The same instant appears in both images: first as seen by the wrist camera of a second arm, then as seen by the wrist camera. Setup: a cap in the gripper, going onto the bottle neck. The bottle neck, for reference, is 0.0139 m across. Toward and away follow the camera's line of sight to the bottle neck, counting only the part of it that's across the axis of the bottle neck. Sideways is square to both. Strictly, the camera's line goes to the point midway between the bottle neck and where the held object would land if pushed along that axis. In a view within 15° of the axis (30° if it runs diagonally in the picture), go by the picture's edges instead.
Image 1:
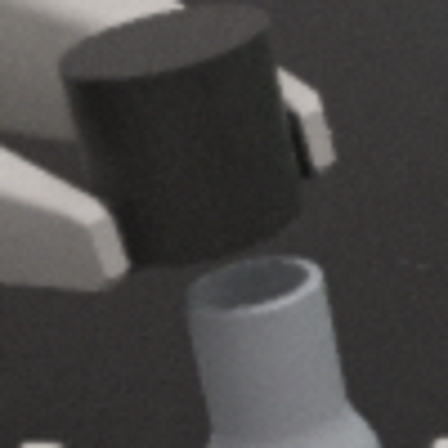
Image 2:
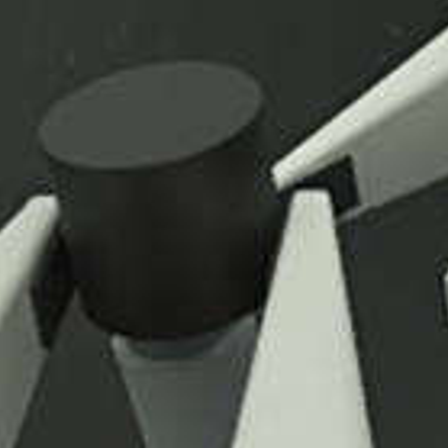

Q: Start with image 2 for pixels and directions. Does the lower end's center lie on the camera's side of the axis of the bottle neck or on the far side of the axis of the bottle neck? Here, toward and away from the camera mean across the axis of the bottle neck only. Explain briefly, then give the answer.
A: Image 2: lower end at (187, 279), bottle neck at (182, 323)
Image 1: lower end at (204, 221), bottle neck at (252, 283)
Let g be the gap along the axis, d the offset away from image 2's camera, and s the offset to the right in image 2
s ≈ 1.6 mm
In image 2 it looks 3.9 mm out along the axis: 0.81 g + 0.59 d = 3.9
In image 1 it looks 6.9 mm out along the axis: 0.93 g - 0.24 d - 0.27 s = 6.9
Solving: g = 7.1 mm, d = -3.1 mm
=> Camera's side
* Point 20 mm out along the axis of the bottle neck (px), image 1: (213, 88)
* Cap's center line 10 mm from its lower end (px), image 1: (181, 125)
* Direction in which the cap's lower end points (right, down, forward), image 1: [0.11, 0.89, 0.45]
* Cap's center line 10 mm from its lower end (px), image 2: (168, 191)
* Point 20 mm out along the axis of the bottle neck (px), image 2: (133, 157)
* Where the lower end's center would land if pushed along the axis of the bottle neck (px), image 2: (203, 335)
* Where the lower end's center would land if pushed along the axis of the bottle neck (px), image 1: (217, 287)
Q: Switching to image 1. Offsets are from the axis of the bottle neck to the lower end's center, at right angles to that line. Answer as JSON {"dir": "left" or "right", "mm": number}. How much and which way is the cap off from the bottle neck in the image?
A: {"dir": "left", "mm": 3.4}
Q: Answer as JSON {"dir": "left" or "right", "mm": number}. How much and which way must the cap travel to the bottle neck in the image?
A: {"dir": "right", "mm": 3.4}
